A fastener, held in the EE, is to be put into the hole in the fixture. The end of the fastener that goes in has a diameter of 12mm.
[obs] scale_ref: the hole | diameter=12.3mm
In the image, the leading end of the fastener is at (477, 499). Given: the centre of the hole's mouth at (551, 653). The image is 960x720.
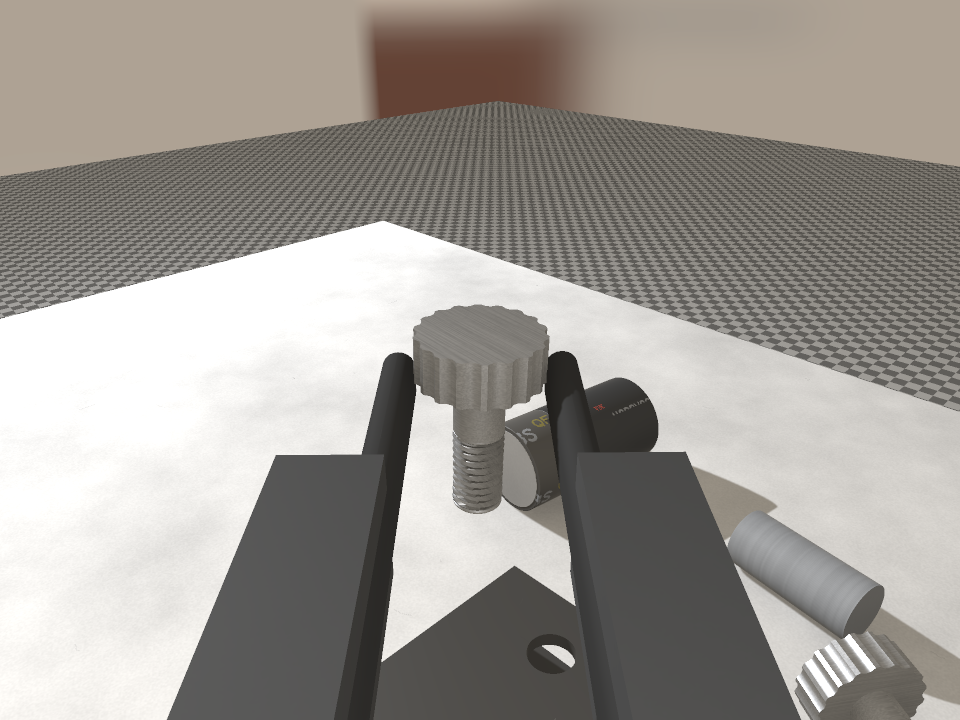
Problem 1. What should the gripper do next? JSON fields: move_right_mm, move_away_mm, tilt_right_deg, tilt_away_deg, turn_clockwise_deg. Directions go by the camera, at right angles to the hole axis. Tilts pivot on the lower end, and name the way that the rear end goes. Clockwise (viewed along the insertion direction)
{"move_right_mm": 18.5, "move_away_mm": -10.9, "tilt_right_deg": -2, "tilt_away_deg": 1, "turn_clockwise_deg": 0}

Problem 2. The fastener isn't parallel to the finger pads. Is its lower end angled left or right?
Left
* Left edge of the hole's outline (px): (526, 652)
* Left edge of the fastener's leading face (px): (453, 497)
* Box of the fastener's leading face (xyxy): [453, 484, 501, 514]
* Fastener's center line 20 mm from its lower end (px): (478, 428)
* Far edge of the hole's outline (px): (550, 634)
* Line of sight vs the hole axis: 42°
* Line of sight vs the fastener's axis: 51°
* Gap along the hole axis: 38 mm
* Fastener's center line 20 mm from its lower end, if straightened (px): (476, 427)
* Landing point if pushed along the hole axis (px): (478, 617)
